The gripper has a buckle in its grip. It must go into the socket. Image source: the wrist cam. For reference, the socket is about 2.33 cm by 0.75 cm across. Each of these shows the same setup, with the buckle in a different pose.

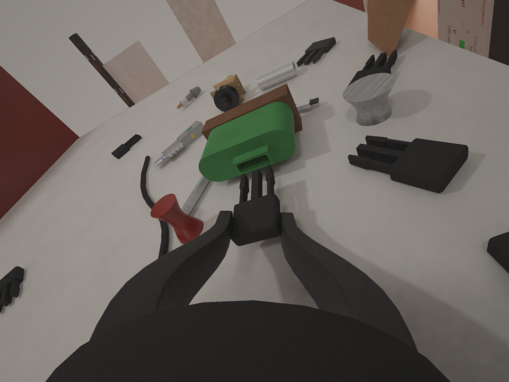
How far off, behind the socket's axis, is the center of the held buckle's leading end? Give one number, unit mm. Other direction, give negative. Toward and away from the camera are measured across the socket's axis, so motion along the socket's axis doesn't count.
-2.4

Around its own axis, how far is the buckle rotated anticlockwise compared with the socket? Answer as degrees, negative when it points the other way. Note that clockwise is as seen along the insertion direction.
-1

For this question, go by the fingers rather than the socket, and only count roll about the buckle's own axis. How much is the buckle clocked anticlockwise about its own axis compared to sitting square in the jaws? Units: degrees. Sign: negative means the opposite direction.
+26
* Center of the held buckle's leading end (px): (257, 172)
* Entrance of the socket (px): (253, 163)
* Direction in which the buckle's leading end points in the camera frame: [0.03, -0.71, 0.71]

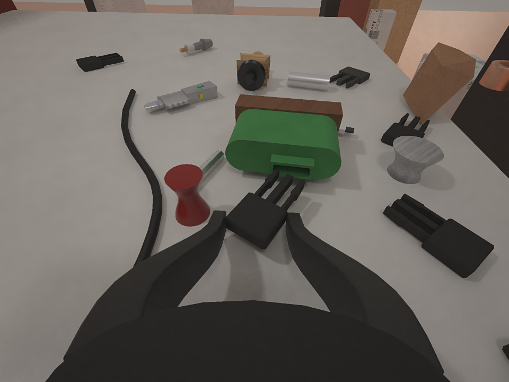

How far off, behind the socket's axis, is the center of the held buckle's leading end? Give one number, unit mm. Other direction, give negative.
+2.1

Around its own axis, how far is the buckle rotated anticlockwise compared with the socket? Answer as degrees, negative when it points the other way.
0

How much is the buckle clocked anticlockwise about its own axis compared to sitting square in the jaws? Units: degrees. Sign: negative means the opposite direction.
+1
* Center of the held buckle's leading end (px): (290, 178)
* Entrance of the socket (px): (291, 170)
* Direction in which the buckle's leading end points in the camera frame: [0.56, -0.61, 0.57]

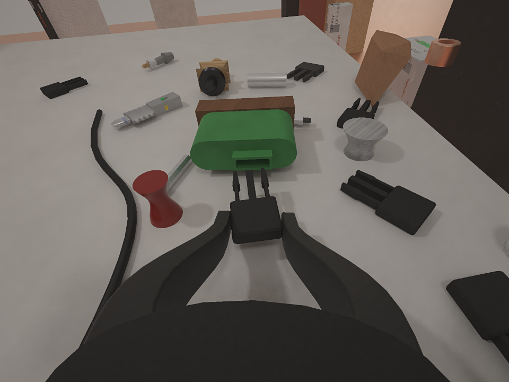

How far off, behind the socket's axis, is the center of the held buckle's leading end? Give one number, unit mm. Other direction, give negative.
-1.4

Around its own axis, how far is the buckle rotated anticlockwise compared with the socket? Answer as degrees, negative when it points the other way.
+1

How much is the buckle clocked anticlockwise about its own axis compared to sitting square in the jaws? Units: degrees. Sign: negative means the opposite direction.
+5
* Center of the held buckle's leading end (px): (249, 173)
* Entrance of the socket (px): (252, 163)
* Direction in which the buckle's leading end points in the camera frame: [-0.11, -0.70, 0.71]

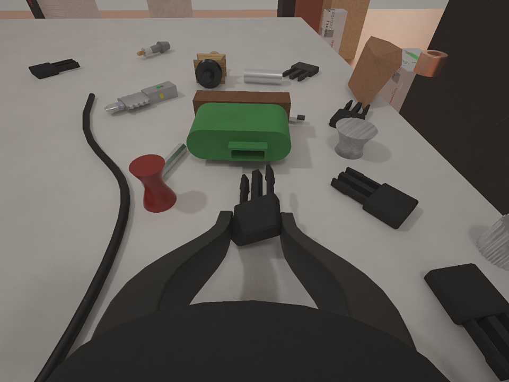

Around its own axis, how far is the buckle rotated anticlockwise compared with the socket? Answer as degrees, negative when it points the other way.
+29

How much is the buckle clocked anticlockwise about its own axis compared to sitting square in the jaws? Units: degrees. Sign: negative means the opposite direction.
+29
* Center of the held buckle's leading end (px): (257, 172)
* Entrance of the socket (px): (247, 154)
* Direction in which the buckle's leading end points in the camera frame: [0.03, -0.71, 0.71]

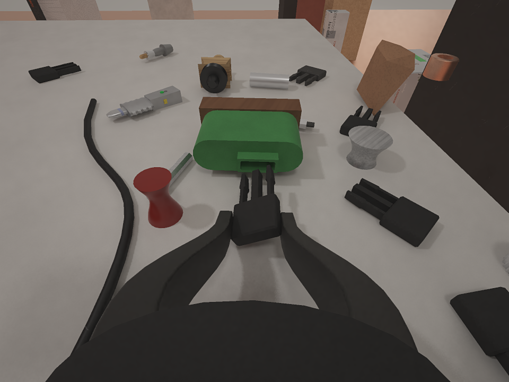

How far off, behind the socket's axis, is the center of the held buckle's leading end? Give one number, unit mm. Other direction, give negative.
0.0

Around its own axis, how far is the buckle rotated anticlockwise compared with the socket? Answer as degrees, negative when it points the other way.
+26

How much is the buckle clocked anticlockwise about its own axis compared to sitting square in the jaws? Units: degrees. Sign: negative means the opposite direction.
+26
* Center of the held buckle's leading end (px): (257, 172)
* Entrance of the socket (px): (257, 166)
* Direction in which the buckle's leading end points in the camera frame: [0.03, -0.71, 0.71]

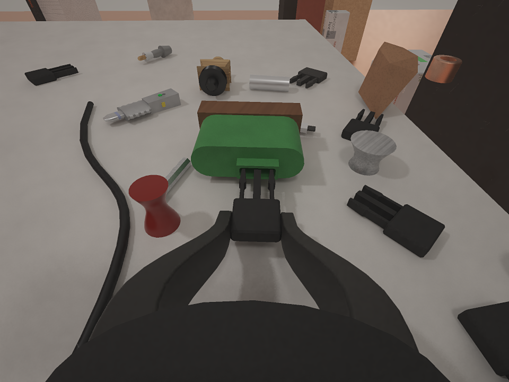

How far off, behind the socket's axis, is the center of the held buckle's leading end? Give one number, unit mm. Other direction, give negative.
0.0

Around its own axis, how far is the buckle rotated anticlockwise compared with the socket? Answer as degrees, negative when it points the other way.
0

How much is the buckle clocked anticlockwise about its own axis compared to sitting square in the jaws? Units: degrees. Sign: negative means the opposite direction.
0
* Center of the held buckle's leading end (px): (257, 172)
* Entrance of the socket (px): (257, 172)
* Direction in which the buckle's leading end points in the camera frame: [0.03, -0.71, 0.71]

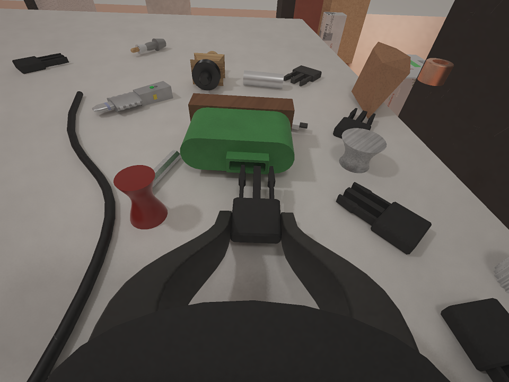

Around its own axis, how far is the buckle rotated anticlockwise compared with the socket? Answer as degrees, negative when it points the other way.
0

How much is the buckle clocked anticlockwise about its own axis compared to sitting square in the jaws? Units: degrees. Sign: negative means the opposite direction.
-2
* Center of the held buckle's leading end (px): (257, 168)
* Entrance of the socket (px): (247, 166)
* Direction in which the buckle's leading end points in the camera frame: [0.02, -0.77, 0.63]

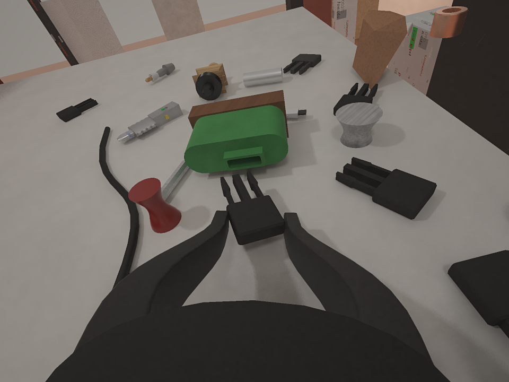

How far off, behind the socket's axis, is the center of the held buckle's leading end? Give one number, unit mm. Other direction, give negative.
+1.5

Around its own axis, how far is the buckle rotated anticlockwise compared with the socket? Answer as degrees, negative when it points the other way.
-12

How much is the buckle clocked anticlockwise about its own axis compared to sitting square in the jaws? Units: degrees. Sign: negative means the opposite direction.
+1
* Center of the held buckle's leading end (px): (235, 177)
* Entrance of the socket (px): (244, 162)
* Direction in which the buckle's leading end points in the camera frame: [-0.33, -0.61, 0.72]
